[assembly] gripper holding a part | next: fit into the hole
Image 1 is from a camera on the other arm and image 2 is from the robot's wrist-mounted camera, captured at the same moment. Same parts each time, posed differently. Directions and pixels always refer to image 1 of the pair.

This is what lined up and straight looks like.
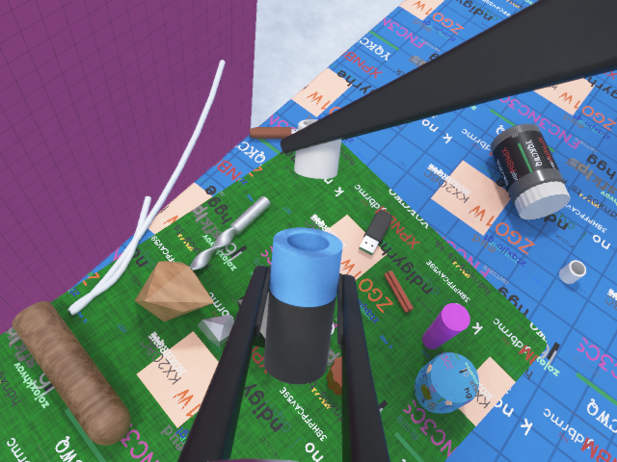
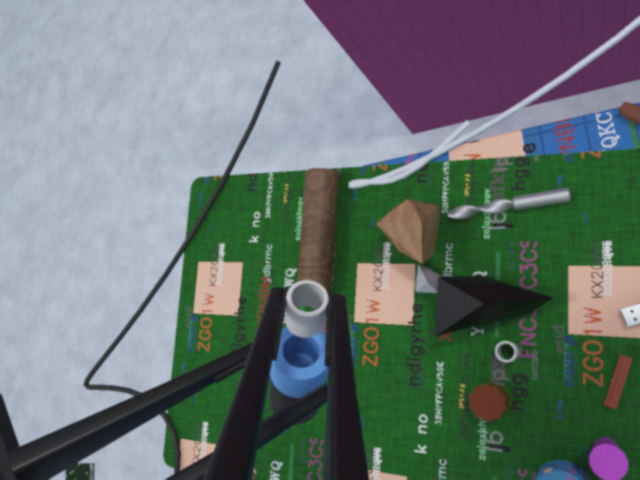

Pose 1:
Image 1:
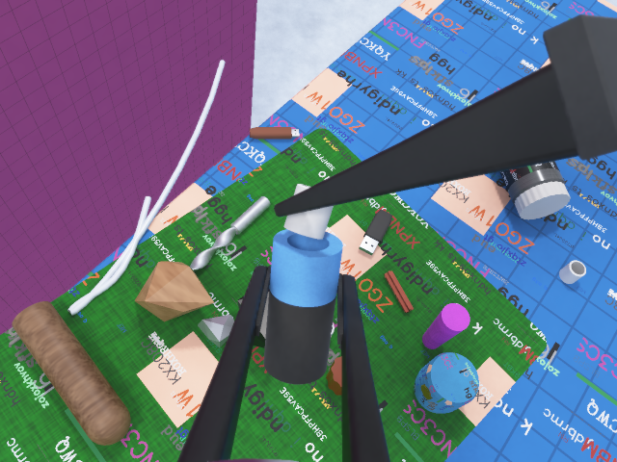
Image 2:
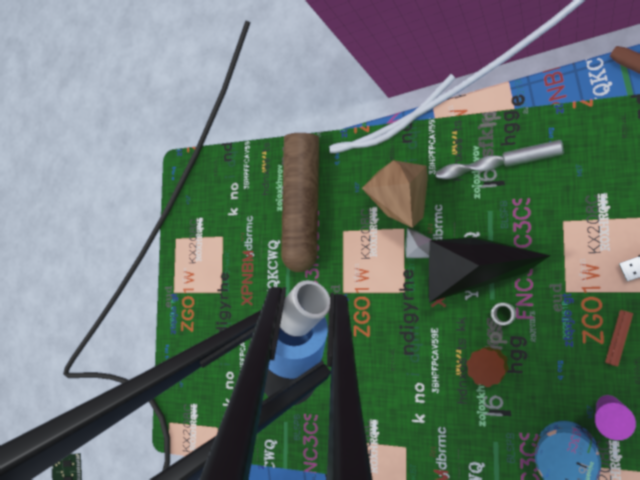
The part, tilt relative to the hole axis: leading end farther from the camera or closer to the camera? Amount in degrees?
16° closer

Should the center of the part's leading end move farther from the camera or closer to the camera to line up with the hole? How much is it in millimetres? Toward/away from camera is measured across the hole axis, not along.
2 mm closer

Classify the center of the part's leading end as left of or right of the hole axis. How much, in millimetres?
2 mm left

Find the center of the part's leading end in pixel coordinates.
[303, 232]

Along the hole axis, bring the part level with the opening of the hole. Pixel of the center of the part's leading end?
[302, 239]

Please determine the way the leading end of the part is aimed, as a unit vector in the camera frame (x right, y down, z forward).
[-0.30, 0.95, 0.12]

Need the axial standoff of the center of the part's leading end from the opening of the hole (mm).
3

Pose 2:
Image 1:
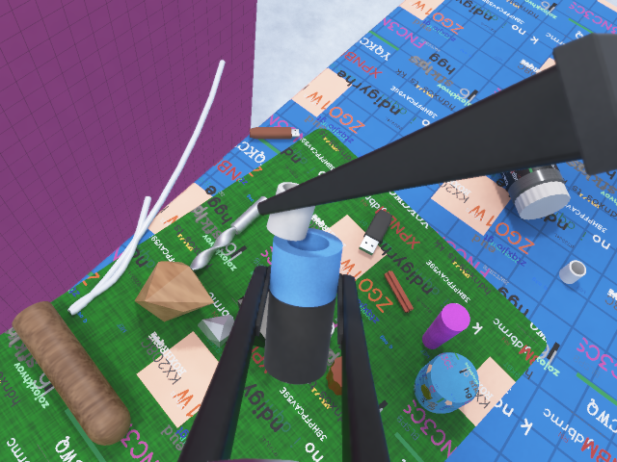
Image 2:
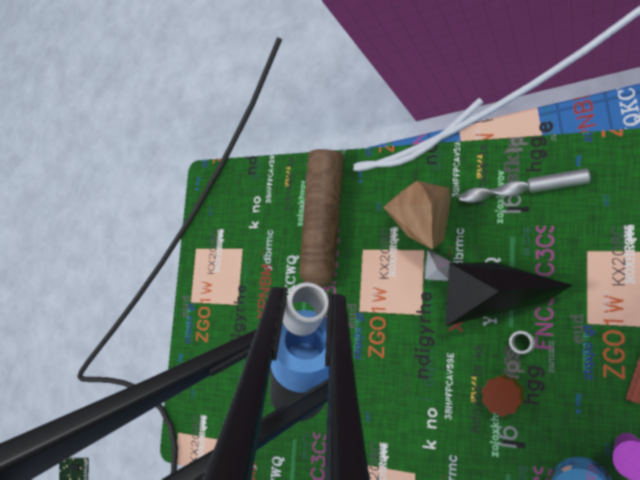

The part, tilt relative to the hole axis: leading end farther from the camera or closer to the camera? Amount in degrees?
0°

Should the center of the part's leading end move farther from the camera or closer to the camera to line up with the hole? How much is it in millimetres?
3 mm closer

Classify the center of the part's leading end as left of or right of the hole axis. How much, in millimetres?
8 mm left

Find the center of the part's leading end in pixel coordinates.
[286, 230]

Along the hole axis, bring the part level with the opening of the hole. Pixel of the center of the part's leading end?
[285, 235]

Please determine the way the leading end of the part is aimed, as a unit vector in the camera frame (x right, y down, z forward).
[-0.28, 0.88, 0.39]

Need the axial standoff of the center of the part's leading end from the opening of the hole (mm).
2

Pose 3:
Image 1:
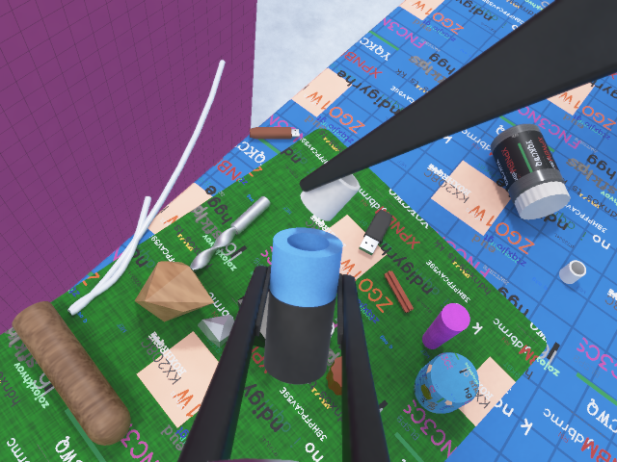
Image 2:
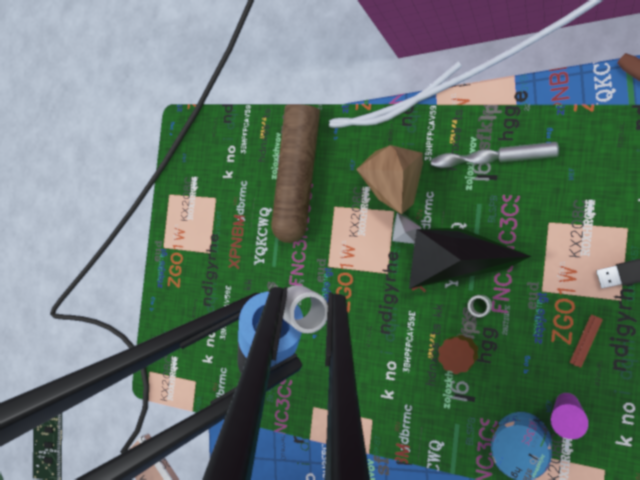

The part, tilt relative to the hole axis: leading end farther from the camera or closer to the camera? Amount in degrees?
6° farther

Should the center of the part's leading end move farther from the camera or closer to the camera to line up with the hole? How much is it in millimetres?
9 mm closer

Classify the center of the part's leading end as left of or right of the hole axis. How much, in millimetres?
1 mm right

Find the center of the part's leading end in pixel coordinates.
[316, 206]

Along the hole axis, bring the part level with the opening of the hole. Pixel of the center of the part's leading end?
[313, 232]

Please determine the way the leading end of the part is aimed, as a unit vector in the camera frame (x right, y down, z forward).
[-0.62, 0.67, 0.42]

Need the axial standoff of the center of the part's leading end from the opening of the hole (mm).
10

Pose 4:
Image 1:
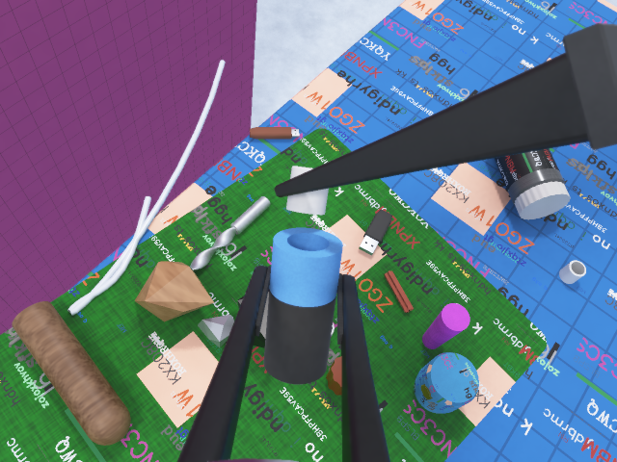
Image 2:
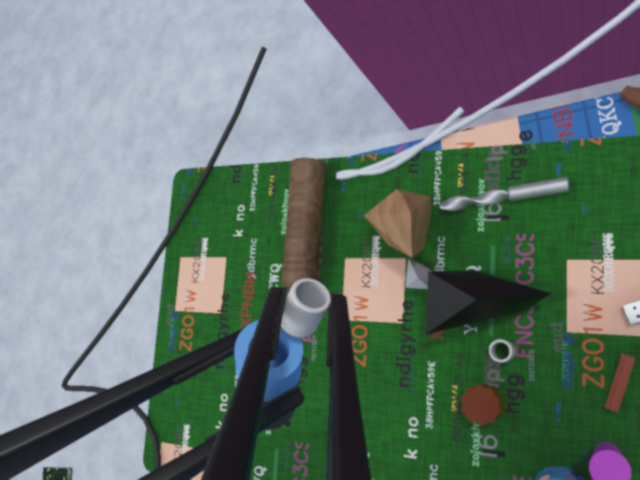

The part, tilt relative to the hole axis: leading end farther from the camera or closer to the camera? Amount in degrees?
16° closer

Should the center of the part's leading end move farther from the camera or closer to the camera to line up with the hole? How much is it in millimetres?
13 mm closer

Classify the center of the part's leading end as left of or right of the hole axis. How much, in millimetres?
2 mm left

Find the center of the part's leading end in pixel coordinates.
[305, 211]

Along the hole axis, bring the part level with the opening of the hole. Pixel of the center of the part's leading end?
[303, 226]

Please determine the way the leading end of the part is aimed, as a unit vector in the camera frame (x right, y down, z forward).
[-0.14, 0.98, 0.13]

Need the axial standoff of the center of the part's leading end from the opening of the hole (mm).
6

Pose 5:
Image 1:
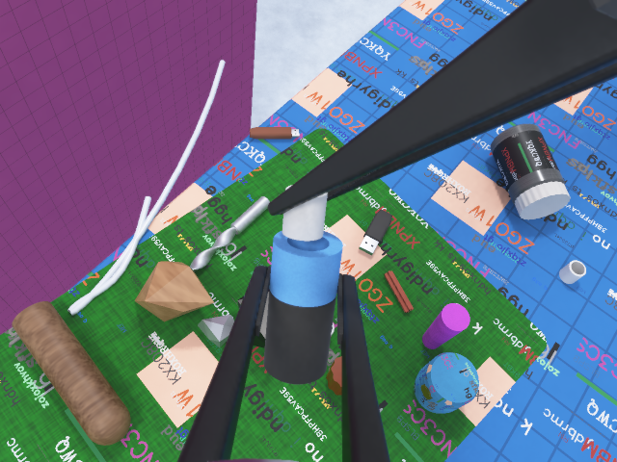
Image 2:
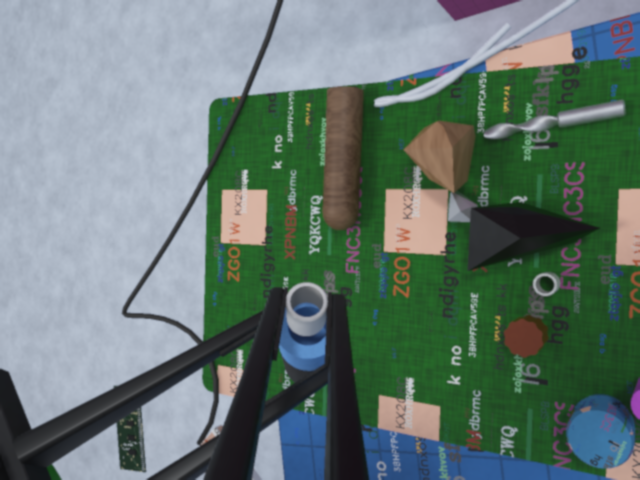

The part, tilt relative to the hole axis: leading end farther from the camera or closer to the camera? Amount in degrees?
3° closer

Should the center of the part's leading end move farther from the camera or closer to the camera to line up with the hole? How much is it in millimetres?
1 mm closer

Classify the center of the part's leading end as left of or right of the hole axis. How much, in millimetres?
2 mm left

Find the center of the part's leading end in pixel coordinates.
[302, 233]

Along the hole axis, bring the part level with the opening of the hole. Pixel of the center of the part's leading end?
[301, 240]

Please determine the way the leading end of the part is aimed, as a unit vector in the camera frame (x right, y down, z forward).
[-0.09, 0.93, 0.35]

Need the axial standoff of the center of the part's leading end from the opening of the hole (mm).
3
